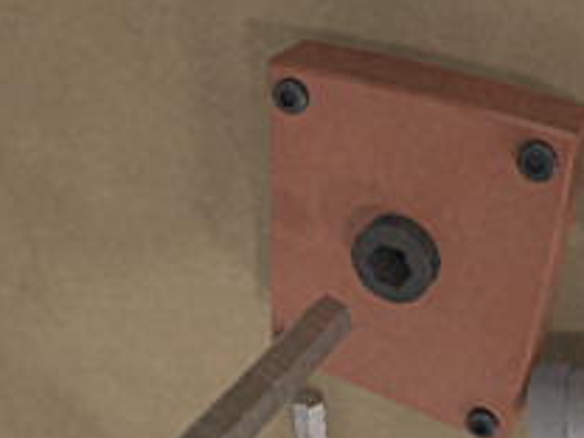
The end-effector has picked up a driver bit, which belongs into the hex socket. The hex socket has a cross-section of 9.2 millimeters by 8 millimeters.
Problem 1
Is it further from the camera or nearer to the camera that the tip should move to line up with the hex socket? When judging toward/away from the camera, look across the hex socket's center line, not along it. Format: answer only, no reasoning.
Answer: nearer
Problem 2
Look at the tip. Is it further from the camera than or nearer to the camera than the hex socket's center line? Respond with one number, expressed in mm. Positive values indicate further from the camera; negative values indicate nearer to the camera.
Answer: +2
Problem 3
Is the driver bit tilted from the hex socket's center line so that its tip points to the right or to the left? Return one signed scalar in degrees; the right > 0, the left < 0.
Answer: 0
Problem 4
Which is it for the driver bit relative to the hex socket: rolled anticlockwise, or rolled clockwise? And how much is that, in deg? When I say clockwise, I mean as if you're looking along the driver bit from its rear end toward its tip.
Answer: clockwise, 10°
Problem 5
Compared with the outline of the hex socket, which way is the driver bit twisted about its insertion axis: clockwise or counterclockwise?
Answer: It's twisted clockwise.
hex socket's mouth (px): (389, 266)
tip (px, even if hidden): (333, 314)
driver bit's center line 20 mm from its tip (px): (269, 381)
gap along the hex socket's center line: 16 mm
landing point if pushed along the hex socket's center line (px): (375, 267)
